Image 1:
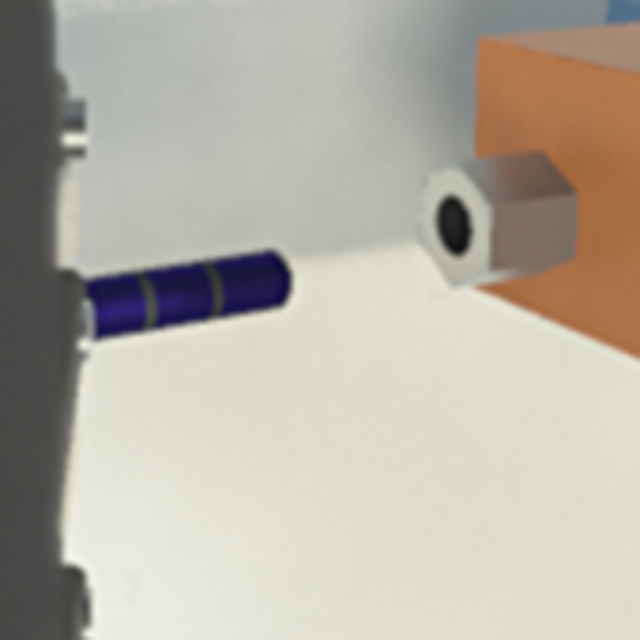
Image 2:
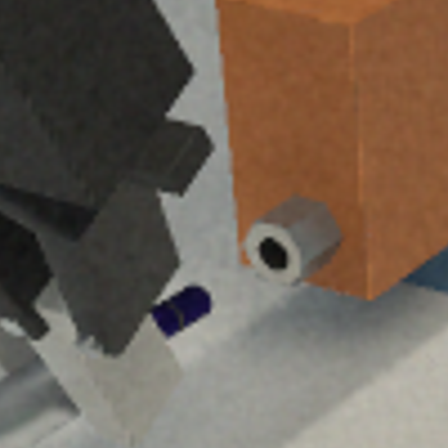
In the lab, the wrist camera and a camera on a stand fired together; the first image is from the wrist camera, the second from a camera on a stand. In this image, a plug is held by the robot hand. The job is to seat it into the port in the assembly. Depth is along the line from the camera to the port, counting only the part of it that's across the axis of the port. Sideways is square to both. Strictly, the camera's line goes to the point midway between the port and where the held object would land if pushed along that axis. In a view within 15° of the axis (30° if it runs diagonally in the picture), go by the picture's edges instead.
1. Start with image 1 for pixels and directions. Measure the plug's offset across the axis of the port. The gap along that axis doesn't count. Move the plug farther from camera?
Yes
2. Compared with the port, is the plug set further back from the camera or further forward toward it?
Further forward
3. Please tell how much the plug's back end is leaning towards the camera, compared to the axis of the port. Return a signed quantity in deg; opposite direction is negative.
2
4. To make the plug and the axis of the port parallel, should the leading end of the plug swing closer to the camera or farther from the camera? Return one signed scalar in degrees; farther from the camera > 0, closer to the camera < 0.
-2
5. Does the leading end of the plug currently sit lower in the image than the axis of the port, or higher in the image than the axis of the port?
Lower
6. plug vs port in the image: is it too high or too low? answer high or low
low
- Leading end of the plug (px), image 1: [282, 277]
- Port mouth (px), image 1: [454, 225]
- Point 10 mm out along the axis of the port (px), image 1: [378, 237]
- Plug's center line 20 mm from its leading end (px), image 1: [108, 306]
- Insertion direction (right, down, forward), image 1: [0.89, -0.08, 0.46]
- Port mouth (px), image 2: [273, 254]
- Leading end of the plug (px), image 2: [201, 297]
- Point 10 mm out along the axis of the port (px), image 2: [241, 276]
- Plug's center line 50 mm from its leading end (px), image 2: [13, 414]
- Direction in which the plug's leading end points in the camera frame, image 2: [0.46, -0.39, 0.80]
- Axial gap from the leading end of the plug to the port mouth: 23.7 mm
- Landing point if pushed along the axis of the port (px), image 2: [280, 244]
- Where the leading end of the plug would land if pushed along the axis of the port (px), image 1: [468, 248]
